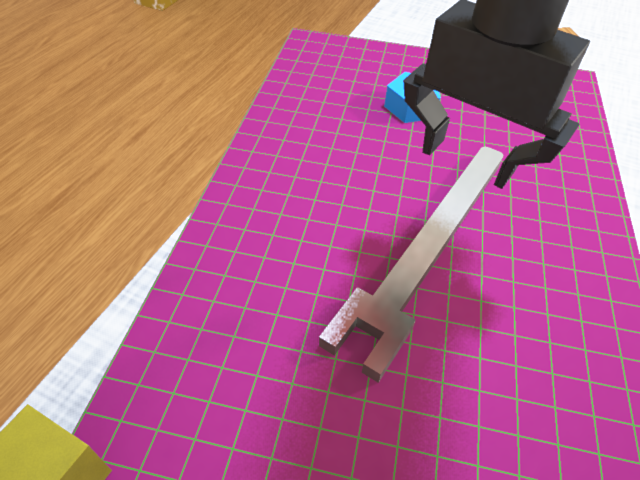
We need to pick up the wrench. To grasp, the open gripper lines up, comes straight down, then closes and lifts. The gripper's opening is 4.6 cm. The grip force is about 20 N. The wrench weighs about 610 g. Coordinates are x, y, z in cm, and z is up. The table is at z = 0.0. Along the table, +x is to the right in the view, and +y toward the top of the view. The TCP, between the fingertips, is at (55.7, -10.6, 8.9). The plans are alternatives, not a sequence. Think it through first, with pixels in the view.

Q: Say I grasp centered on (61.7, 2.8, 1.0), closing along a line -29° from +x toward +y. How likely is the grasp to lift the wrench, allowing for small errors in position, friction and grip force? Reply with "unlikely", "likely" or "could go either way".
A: Open fingertips: (459, 127) and (505, 142)
Their height above the table: 1.0 cm
Way in: clear.
Between the pads: nothing. They close 0.9 cm to the side of it.
Answer: unlikely

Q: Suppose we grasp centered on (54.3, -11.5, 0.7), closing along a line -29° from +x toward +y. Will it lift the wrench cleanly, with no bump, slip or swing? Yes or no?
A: Open fingertips: (398, 238) and (453, 261)
Their height above the table: 0.7 cm
Way in: clear.
The fingers overlap it by 0.6 cm from their tips.
Width at the pads: 2.2 cm
Once gripped, the pads press on it about 5° from head-on.
Weight: about 610 g
Center of mass: (426, 248), 0.2 cm horizontally from the middle of where it's gripped
The pads can hold that.
Answer: Yes
